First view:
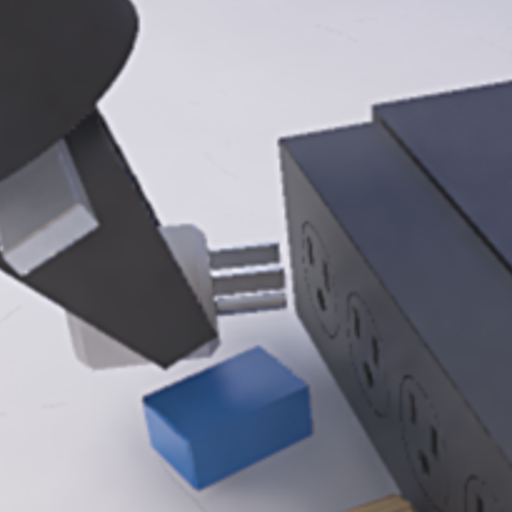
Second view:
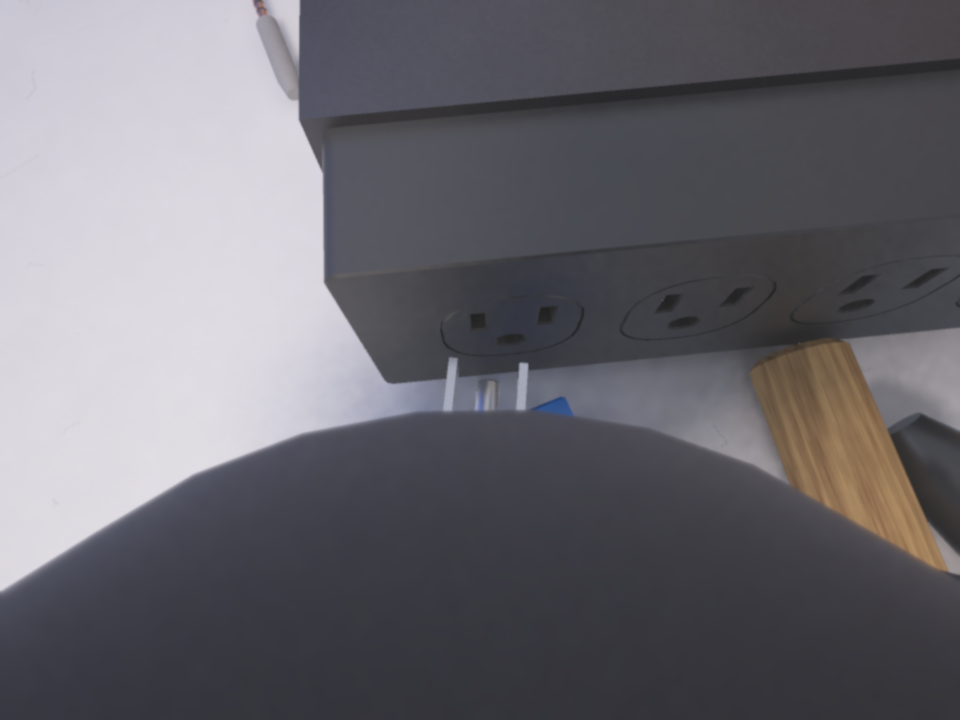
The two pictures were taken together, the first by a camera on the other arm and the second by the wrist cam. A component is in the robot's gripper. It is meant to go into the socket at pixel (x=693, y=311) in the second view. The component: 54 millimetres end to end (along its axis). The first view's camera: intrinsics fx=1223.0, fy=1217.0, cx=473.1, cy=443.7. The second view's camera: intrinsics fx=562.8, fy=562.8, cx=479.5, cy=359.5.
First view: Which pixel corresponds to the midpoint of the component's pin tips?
x=284, y=281
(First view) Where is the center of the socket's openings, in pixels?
x=367, y=355
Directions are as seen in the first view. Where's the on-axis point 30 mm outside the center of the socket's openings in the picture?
x=244, y=384
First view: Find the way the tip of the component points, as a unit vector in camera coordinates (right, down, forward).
[0.97, -0.13, 0.18]
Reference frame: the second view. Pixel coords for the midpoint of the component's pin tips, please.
x=488, y=372
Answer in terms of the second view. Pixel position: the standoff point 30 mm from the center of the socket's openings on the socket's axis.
x=730, y=464
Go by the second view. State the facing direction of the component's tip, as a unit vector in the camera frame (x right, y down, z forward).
[0.09, -0.94, 0.33]
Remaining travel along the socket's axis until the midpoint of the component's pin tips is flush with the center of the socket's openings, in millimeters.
8.0 mm
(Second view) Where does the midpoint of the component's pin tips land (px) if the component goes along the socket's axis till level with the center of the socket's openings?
x=484, y=334
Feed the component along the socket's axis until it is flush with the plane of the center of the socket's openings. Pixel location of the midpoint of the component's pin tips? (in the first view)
x=313, y=275
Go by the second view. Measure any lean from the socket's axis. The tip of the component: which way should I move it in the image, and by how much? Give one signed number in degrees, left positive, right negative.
10°
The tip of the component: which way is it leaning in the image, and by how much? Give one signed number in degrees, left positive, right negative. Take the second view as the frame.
-10°
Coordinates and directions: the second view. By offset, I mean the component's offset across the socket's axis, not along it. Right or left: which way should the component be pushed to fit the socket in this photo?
It should be pushed to the right.
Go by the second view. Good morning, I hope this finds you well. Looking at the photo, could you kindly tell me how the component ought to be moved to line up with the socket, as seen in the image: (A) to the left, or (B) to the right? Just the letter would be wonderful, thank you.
B
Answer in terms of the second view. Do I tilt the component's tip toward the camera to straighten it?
Yes.
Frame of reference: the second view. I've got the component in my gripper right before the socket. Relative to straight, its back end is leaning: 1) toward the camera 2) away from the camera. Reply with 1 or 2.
1
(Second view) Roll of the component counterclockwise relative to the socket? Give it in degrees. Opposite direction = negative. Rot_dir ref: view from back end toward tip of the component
0
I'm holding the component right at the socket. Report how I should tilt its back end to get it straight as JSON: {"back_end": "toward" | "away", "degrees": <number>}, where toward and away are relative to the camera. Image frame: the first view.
{"back_end": "toward", "degrees": 9}
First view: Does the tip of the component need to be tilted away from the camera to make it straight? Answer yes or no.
yes
